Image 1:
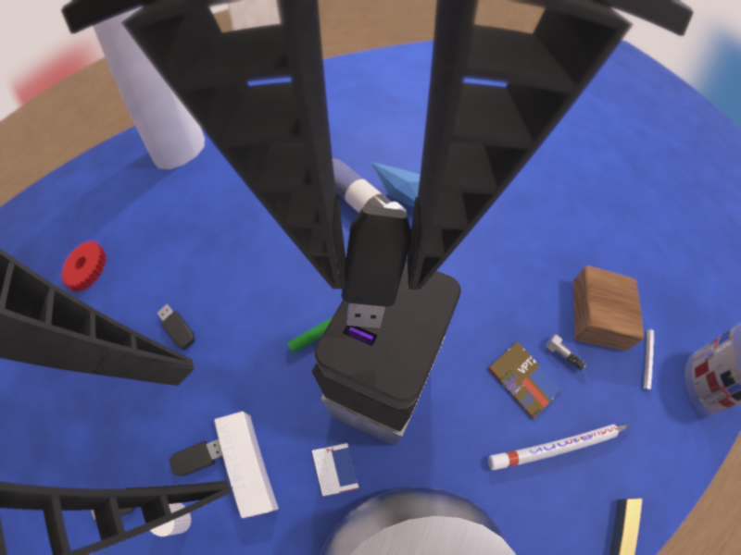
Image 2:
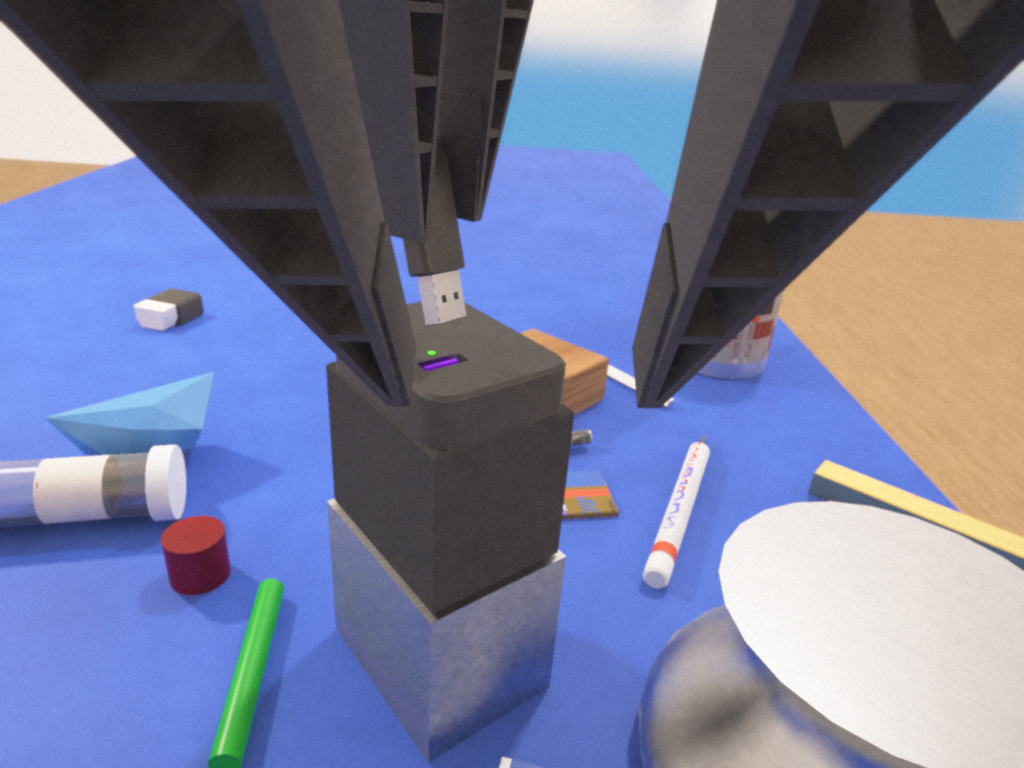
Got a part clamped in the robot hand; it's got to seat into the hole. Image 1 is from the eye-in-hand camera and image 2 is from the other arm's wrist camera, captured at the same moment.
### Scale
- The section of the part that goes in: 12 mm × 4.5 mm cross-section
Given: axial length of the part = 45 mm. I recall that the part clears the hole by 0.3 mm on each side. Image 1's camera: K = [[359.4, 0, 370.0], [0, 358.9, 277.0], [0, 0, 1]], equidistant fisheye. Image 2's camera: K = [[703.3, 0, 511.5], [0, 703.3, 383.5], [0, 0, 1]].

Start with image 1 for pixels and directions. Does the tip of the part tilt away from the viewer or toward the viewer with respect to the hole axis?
Toward

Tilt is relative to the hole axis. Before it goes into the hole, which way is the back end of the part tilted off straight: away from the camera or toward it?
The back end is tilted 18° away from the camera.

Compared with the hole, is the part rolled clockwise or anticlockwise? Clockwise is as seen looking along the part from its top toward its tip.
Anticlockwise

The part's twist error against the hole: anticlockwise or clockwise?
The twist error is anticlockwise.

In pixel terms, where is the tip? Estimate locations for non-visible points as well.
(363, 322)

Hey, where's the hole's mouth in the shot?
(360, 334)

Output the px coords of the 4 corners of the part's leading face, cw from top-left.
(346, 316), (379, 319), (380, 328), (346, 325)

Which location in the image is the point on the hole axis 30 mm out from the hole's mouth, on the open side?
(357, 296)

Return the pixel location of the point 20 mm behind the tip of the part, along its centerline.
(371, 280)

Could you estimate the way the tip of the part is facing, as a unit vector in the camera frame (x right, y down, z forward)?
[-0.15, 0.76, 0.63]

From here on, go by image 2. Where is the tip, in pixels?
(446, 321)

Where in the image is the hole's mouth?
(442, 361)

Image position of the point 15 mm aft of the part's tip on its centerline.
(436, 260)

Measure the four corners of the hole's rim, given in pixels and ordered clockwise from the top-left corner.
(415, 363), (458, 352), (469, 360), (426, 371)

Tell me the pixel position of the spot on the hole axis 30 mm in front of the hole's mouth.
(445, 245)

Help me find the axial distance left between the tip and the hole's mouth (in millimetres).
11 mm

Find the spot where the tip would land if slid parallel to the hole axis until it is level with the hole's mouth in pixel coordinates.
(445, 359)

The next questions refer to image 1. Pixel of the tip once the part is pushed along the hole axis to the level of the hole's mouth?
(363, 334)

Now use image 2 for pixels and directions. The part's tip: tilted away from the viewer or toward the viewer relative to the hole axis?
Toward

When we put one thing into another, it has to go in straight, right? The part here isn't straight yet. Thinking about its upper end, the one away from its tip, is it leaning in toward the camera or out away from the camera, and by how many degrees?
Out away from the camera, 17 degrees.
